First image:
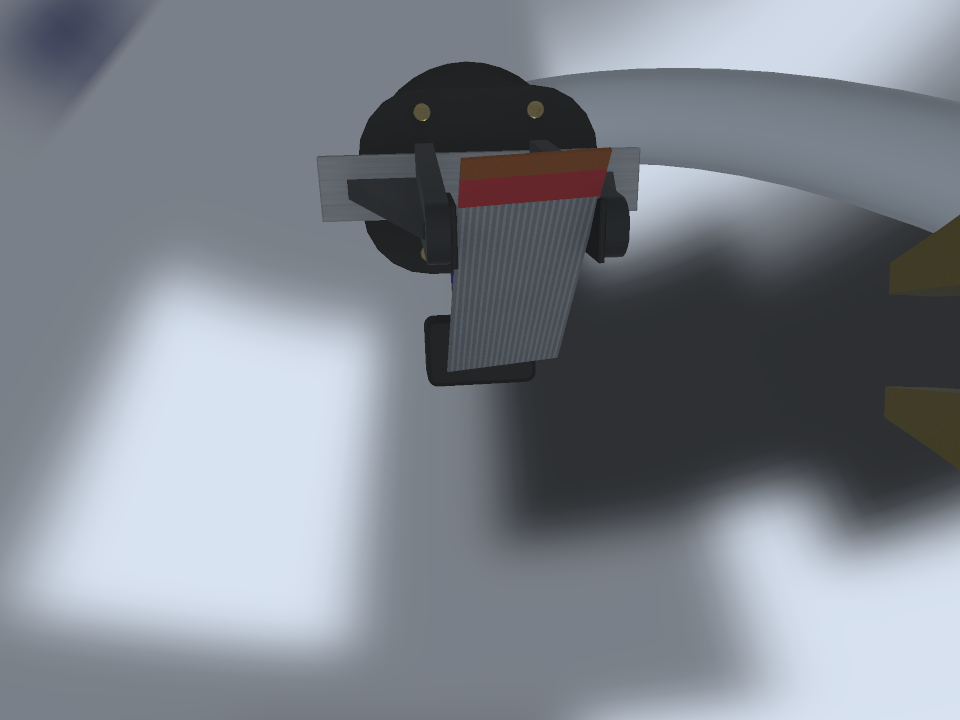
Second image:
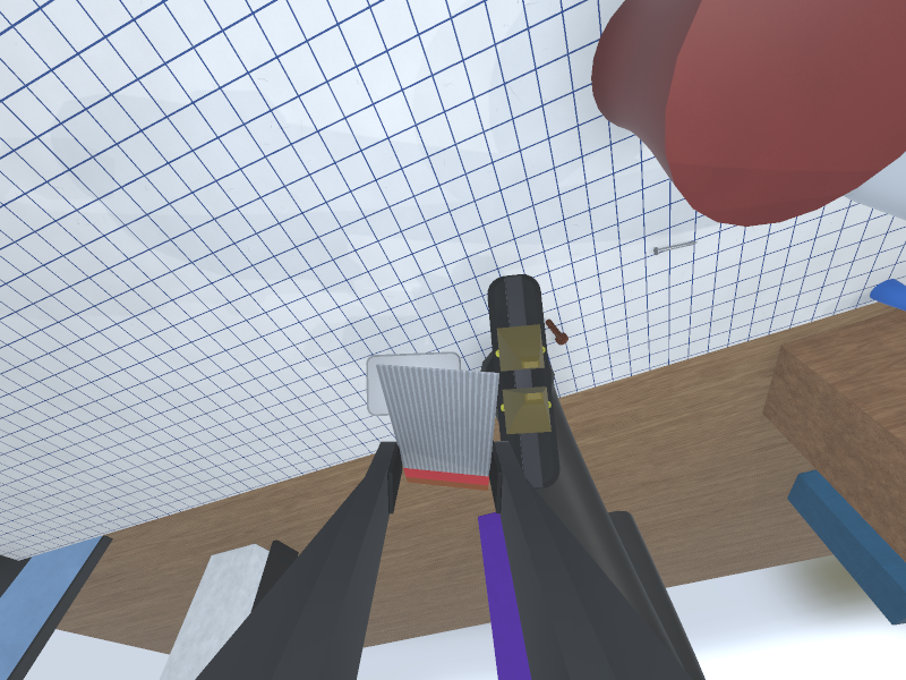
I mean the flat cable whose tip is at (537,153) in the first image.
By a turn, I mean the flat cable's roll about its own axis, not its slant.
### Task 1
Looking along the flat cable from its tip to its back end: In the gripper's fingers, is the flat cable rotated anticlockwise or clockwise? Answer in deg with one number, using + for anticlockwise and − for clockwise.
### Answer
7
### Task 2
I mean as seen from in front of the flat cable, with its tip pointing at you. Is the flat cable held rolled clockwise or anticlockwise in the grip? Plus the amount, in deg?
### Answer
Anticlockwise, 7°
